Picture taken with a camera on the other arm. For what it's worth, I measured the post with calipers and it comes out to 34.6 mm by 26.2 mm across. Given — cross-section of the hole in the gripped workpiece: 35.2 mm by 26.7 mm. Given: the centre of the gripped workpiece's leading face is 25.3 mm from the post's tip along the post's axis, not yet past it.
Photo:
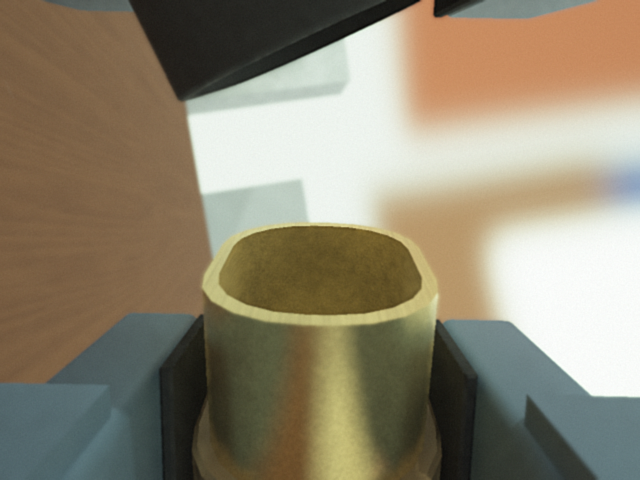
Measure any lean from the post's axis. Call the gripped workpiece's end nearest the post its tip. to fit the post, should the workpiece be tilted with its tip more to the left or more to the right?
left
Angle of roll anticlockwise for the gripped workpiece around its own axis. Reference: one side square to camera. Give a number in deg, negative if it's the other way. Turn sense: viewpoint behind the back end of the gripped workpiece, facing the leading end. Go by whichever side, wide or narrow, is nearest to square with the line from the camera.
-9
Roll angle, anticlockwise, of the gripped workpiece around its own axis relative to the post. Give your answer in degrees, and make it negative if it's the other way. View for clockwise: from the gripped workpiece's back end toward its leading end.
-10
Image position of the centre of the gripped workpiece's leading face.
[325, 39]
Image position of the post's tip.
[320, 260]
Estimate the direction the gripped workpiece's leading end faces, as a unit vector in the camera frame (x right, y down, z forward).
[0.40, 0.88, 0.28]
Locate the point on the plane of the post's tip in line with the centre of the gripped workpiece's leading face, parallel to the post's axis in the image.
[321, 260]
